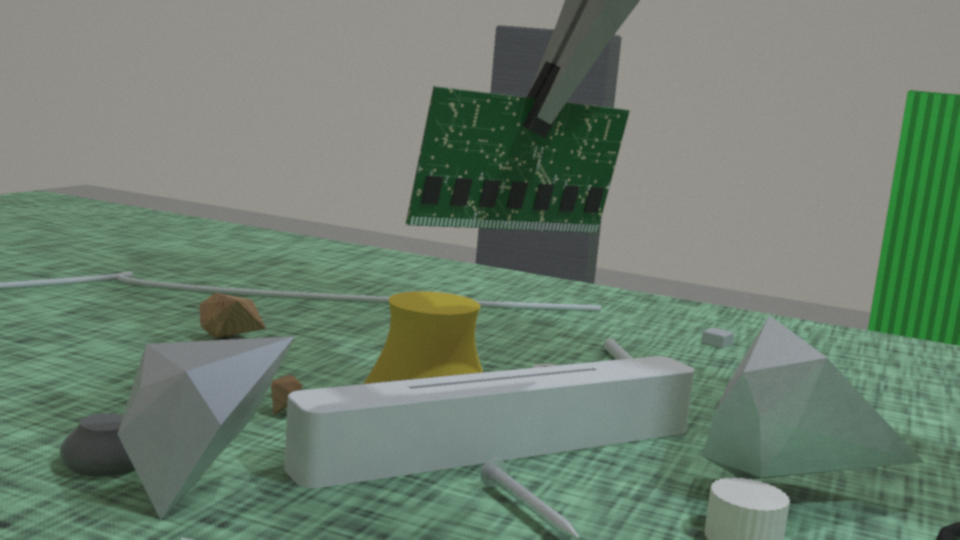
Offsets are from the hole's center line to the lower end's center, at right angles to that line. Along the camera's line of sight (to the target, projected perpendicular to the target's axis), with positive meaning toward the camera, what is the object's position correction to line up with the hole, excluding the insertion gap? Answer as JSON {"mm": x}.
{"mm": -8.7}

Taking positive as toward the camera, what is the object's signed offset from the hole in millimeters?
+8.7 mm

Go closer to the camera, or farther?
Farther.

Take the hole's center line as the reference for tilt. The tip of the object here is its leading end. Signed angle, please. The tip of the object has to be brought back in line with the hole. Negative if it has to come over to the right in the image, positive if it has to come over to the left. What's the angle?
-8°

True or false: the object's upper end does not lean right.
false

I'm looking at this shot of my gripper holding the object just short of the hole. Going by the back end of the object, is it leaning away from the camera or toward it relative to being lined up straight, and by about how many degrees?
Toward the camera, 7°

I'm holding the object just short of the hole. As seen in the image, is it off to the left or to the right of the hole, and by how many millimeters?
To the left, 6.5 mm

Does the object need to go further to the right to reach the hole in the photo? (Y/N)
Y

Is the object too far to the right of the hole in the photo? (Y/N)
N
